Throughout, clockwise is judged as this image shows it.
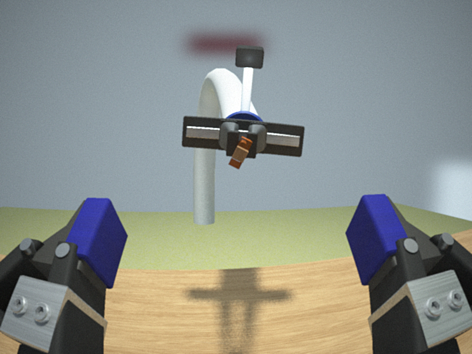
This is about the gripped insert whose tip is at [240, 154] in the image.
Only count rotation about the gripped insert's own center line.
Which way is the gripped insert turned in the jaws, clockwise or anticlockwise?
Clockwise
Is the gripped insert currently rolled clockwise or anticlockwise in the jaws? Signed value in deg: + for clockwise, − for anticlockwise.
21.3
